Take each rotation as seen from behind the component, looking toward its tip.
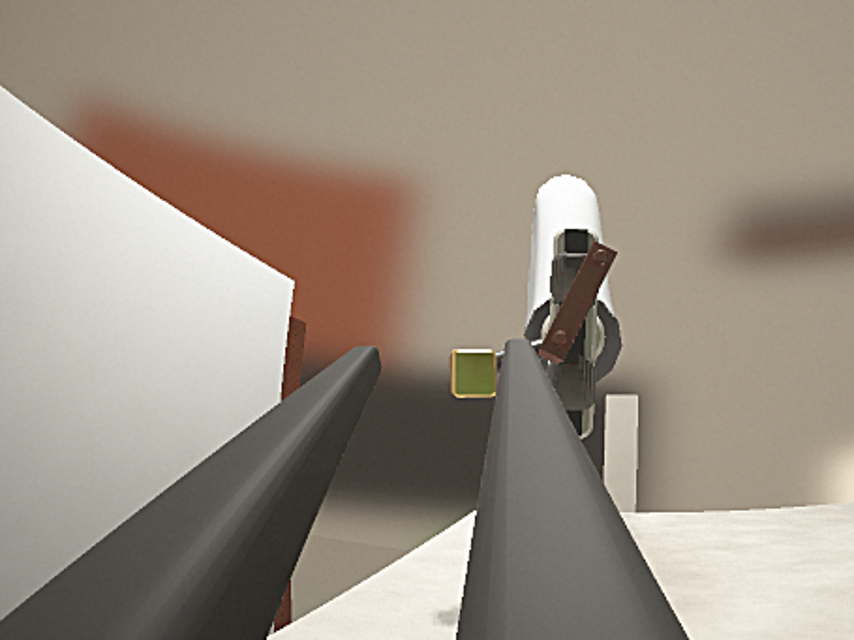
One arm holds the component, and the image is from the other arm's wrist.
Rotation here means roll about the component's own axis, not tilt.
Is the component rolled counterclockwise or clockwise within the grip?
Counterclockwise
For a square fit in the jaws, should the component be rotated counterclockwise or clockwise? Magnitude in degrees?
24° clockwise
